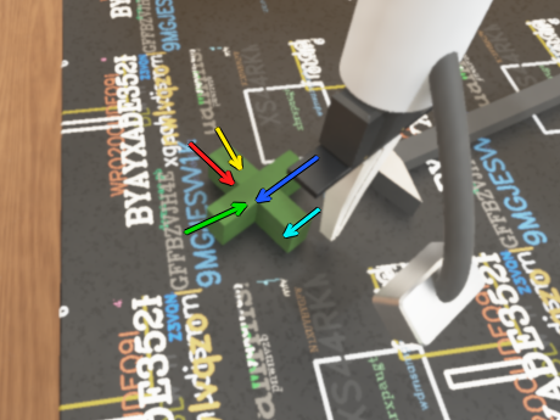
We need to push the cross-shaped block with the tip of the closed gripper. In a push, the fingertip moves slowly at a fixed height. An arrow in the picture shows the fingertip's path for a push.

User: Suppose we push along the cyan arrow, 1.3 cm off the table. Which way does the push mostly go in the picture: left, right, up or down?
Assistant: left

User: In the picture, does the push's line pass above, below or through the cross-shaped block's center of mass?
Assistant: Below it

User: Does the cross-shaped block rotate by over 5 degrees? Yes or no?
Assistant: Yes
